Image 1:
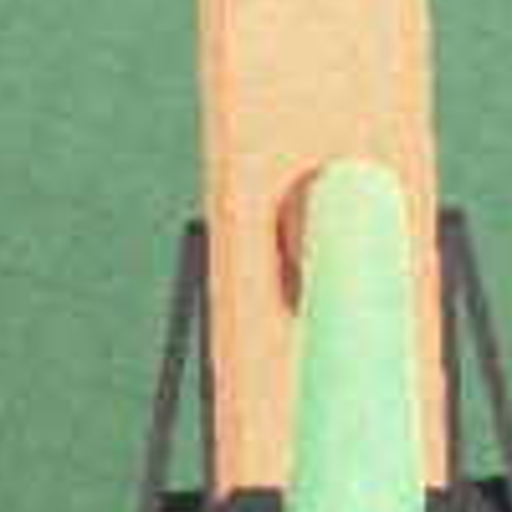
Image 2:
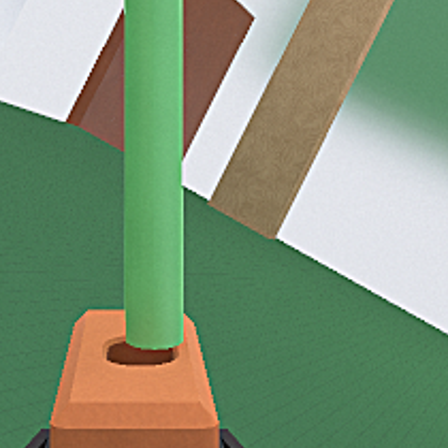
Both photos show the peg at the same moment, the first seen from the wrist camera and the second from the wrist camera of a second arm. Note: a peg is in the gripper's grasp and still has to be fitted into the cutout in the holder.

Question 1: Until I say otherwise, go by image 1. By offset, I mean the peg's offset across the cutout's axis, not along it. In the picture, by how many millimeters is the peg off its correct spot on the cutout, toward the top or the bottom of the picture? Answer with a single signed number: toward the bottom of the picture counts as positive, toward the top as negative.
-2.2 mm
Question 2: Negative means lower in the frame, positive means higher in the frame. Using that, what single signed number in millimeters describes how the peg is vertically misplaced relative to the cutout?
+2.2 mm
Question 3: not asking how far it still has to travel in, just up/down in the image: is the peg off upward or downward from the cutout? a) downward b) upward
b
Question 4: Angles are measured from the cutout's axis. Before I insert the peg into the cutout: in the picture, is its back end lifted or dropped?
Dropped
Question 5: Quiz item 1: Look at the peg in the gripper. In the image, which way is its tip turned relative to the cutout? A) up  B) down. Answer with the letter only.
A
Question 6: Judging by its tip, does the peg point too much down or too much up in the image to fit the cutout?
up
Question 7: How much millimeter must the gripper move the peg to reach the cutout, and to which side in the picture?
2.0 mm to the left
